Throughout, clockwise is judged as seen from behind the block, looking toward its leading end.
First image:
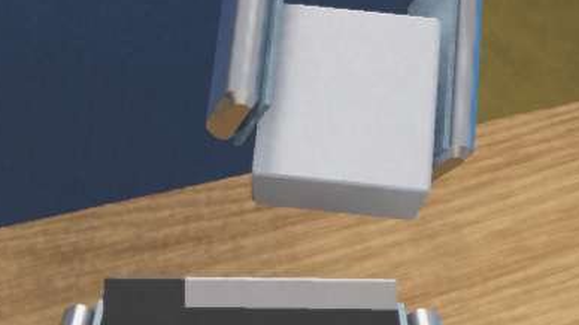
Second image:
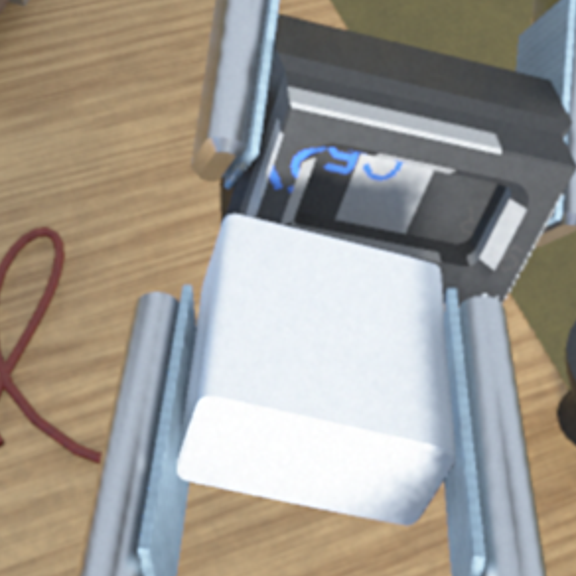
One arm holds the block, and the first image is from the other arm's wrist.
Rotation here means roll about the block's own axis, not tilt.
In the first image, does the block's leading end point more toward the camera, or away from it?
Toward
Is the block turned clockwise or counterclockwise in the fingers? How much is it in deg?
Clockwise, 17°
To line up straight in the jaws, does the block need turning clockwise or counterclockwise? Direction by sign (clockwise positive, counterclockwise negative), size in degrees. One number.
-17
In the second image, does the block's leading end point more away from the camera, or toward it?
Away
